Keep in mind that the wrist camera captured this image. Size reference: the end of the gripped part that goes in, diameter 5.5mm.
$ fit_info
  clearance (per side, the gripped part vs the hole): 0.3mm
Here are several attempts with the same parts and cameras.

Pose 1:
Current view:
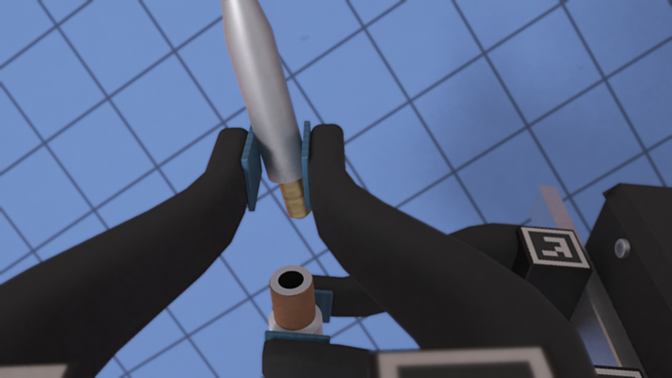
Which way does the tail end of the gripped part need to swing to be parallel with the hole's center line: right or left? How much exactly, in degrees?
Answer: Right, 9°
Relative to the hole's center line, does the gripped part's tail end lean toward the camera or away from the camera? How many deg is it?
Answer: Away, 4°
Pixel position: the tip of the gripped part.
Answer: (300, 213)
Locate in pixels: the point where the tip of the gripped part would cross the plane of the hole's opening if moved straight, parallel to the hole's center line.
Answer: (306, 276)

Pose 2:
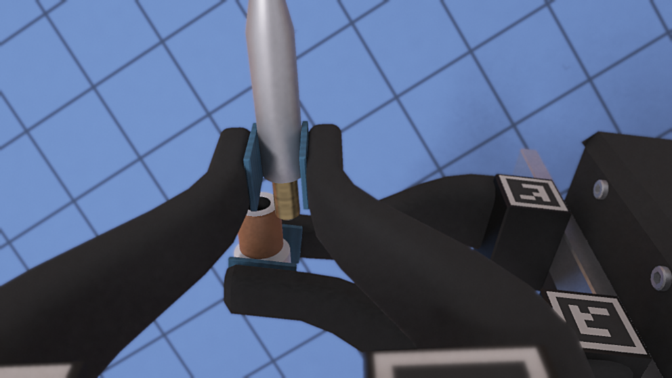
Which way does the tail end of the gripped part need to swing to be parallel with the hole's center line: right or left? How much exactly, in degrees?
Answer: Right, 2°
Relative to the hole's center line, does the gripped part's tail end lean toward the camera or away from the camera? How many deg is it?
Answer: 0°
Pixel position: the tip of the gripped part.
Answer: (288, 215)
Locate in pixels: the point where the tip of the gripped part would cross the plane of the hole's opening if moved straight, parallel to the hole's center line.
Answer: (288, 217)

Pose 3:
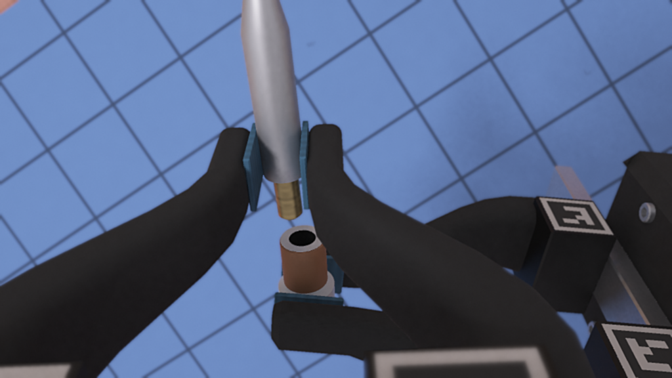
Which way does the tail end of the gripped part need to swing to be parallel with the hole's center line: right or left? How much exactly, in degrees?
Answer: Right, 2°
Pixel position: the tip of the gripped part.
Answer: (290, 215)
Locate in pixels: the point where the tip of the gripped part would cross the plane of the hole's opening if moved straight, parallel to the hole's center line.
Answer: (293, 240)

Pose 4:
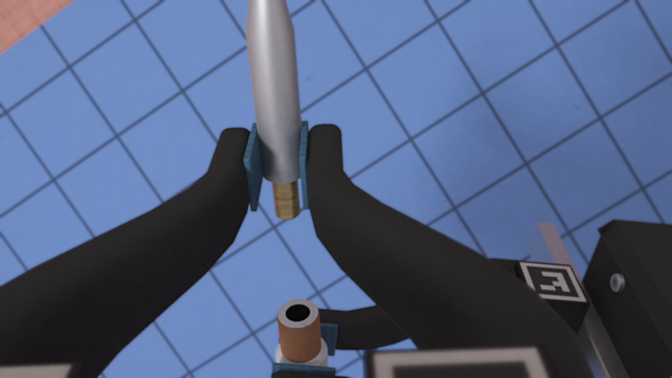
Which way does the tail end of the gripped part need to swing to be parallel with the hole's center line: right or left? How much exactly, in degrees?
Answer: 0°
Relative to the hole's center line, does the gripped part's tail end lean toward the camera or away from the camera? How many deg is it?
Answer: 0°
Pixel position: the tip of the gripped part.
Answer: (288, 215)
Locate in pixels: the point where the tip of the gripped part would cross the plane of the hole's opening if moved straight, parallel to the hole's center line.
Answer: (297, 312)

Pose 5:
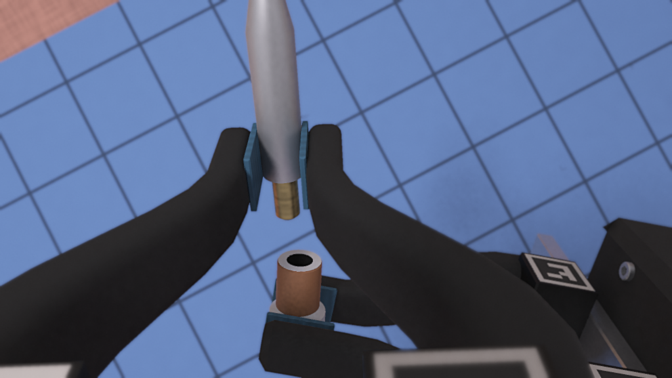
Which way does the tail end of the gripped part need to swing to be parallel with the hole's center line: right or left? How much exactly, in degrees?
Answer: Right, 6°
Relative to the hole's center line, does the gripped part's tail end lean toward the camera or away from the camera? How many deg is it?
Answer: Toward, 9°
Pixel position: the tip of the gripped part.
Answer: (288, 215)
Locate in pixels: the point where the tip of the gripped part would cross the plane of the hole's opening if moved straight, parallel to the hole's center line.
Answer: (286, 264)

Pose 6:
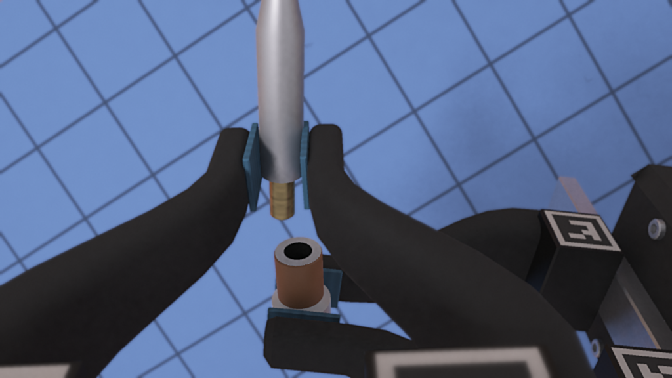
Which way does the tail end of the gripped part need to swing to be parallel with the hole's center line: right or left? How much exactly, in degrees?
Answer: Left, 3°
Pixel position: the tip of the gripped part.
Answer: (282, 215)
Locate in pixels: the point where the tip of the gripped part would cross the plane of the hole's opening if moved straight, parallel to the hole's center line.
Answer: (283, 235)

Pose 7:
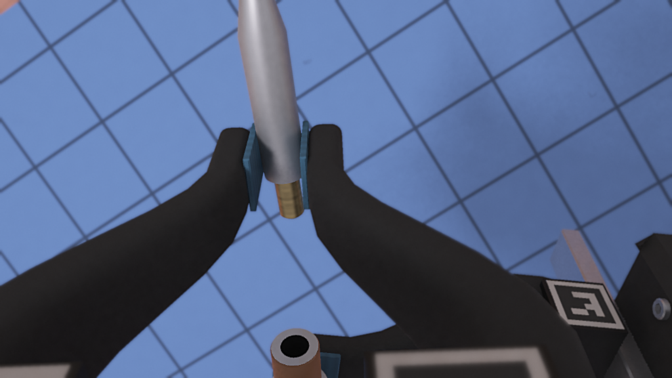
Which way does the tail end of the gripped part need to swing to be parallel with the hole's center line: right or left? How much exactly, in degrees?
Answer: Right, 4°
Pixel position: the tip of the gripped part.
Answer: (292, 214)
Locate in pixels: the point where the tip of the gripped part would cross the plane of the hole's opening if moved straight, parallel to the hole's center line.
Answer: (298, 281)

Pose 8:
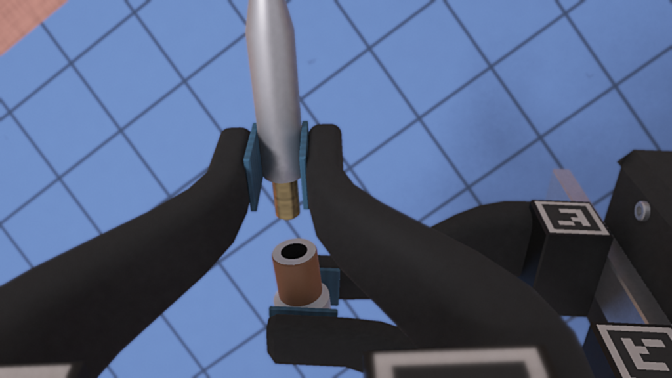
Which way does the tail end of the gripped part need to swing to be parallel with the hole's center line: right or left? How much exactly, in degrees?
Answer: Left, 3°
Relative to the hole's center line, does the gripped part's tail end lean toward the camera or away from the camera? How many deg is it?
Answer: Toward, 2°
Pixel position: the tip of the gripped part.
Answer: (288, 215)
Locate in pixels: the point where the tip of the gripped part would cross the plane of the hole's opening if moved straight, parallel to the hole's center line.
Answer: (293, 251)
